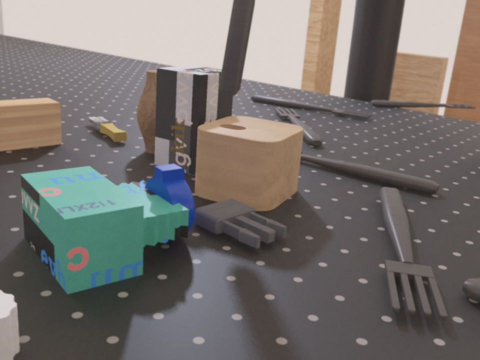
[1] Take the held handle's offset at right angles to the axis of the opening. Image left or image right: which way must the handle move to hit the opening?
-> Image right
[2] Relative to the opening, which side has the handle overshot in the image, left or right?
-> Left
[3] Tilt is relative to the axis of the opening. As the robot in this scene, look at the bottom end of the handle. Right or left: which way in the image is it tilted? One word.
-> left
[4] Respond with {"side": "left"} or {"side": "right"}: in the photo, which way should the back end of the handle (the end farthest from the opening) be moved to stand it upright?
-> {"side": "left"}
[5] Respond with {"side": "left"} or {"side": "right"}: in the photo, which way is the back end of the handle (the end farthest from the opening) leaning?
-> {"side": "right"}
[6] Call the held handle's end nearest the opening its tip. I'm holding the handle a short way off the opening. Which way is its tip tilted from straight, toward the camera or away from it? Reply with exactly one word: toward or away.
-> toward
